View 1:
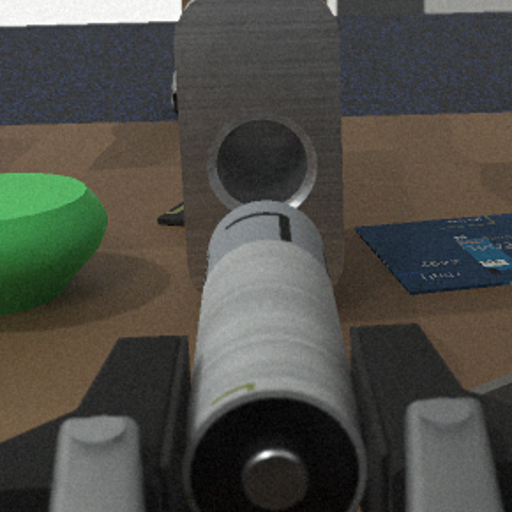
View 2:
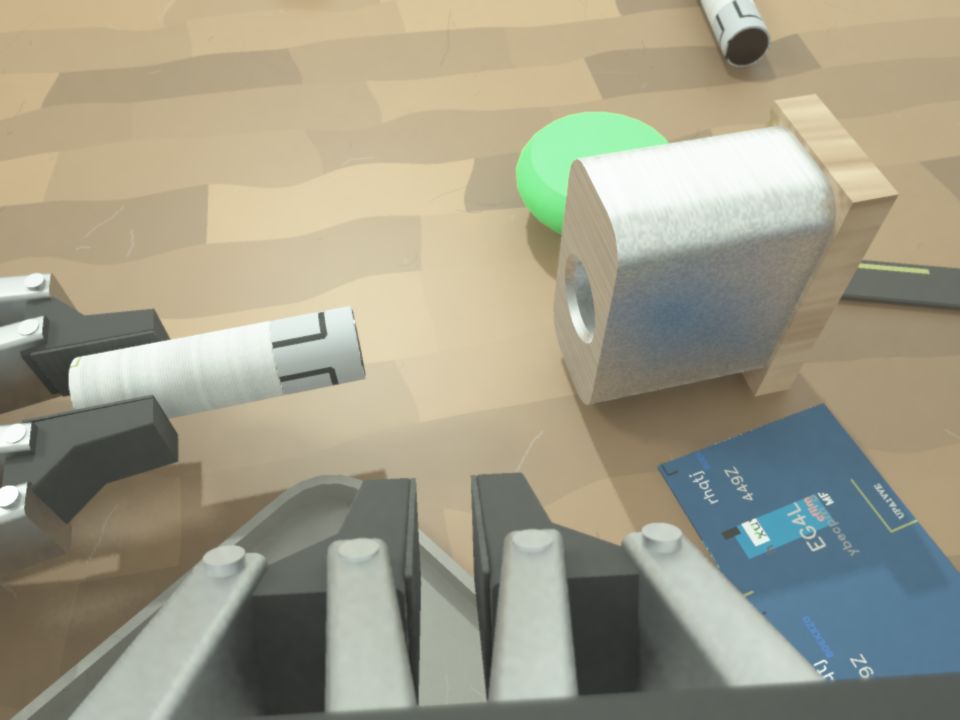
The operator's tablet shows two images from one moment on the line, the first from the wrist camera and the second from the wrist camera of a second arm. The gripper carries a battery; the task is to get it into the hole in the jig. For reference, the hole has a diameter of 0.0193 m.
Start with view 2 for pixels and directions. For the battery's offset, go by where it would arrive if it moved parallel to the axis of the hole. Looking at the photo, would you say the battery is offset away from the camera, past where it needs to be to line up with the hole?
Yes
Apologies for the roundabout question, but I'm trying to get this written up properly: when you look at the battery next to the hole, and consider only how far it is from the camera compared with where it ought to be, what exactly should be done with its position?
Move it closer to the camera
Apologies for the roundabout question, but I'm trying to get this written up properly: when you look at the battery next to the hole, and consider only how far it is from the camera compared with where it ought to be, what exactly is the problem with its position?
It's too far from the camera
